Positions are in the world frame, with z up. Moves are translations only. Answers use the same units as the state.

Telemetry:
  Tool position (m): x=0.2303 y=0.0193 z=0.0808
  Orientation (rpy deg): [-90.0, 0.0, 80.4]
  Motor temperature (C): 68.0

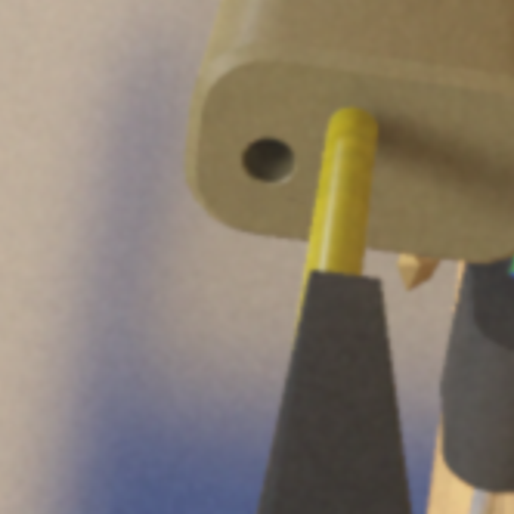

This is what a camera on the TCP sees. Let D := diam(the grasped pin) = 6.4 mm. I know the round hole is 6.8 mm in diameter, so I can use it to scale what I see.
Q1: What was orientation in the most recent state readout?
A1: [-90.0, 0.0, 80.4]
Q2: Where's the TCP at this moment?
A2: x=0.2303 y=0.0193 z=0.0808
